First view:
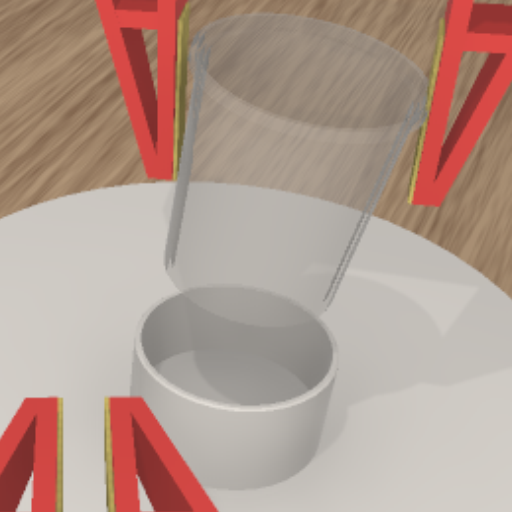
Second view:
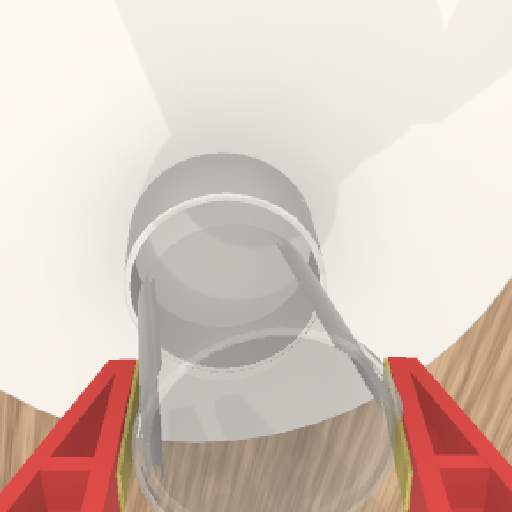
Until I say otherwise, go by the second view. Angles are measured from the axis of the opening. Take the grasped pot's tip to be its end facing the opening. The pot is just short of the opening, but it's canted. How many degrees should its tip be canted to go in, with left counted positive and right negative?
-7°

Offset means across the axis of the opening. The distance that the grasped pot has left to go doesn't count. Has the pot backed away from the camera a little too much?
No

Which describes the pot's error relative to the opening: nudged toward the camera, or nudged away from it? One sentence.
It's nudged toward the camera.

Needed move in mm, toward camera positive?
-3.9 mm
